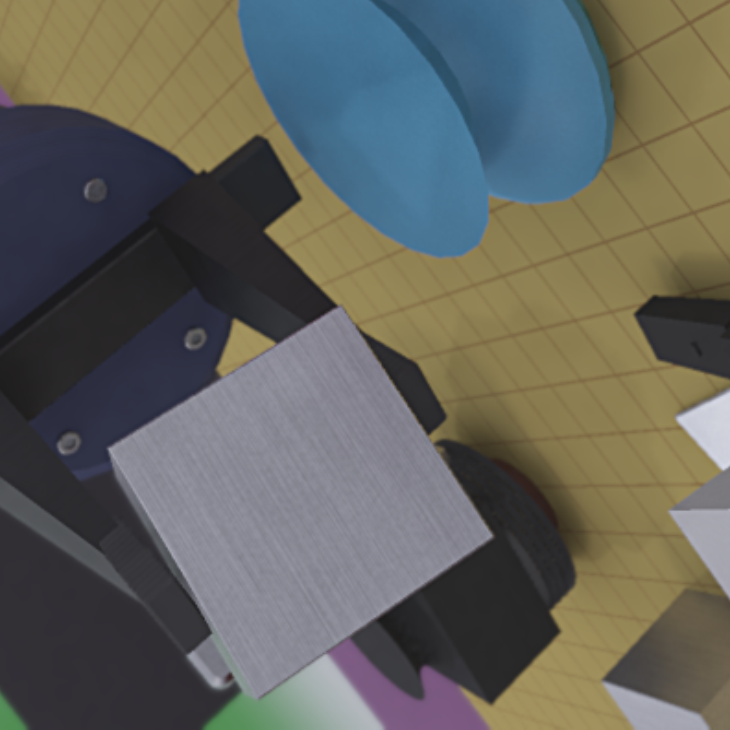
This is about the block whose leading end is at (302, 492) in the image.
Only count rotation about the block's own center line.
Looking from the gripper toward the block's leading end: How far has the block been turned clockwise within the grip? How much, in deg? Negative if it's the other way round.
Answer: -9
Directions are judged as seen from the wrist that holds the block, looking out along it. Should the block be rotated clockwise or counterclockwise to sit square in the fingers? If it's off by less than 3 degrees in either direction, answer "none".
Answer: clockwise
